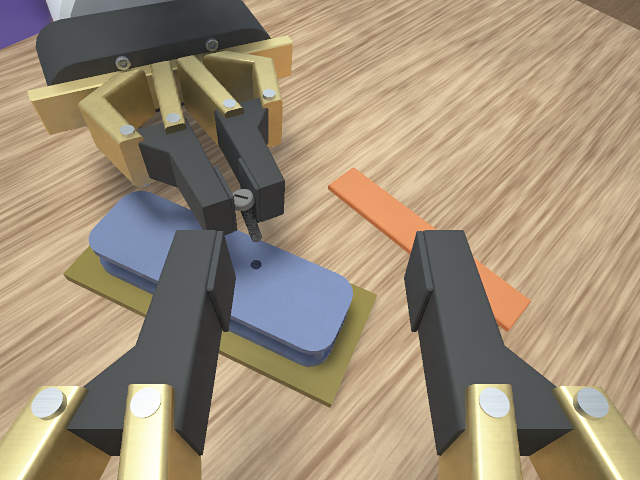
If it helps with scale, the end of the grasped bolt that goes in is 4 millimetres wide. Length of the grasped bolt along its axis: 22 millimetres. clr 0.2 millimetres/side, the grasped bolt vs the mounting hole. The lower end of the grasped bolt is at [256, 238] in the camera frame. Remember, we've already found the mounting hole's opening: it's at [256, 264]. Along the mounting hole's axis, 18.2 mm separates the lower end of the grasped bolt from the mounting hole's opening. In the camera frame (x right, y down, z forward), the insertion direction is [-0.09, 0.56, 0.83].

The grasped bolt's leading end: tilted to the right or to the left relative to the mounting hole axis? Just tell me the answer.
right
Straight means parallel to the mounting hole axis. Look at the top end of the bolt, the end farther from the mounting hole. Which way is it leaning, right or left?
Left
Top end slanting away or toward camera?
away
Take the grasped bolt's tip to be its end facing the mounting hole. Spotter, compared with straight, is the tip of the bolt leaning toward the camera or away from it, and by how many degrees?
Toward the camera, 4°
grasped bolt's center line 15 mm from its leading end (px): [246, 211]
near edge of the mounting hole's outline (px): [256, 269]
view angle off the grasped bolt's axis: 40 degrees
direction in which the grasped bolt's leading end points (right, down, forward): [0.11, 0.59, 0.80]
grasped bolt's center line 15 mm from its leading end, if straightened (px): [255, 212]
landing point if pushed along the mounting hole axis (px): [258, 263]
